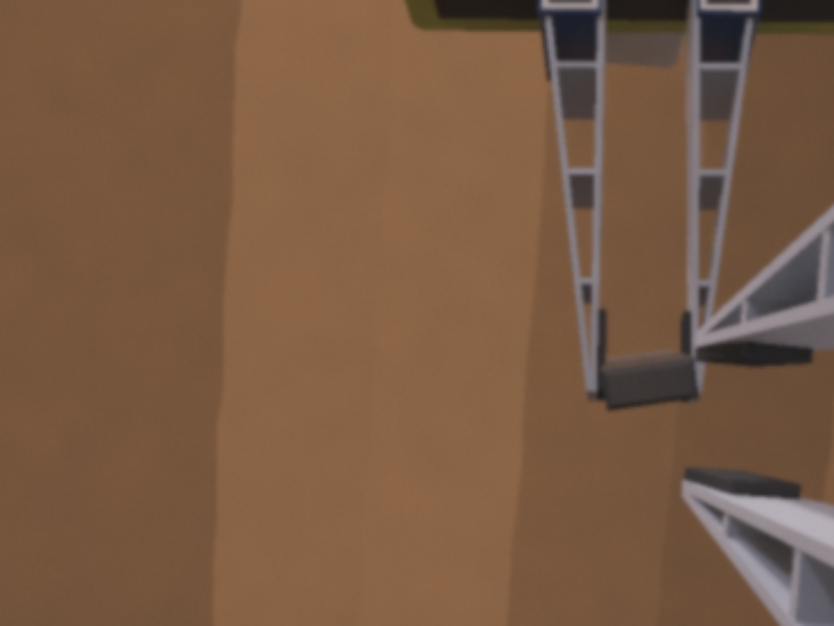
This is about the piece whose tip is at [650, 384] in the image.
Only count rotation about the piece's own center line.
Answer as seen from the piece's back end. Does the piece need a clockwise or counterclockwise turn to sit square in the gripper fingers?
counterclockwise
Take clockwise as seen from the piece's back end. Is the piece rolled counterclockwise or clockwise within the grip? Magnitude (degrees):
clockwise, 9.0°
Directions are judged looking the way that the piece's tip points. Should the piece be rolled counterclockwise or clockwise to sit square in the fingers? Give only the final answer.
counterclockwise
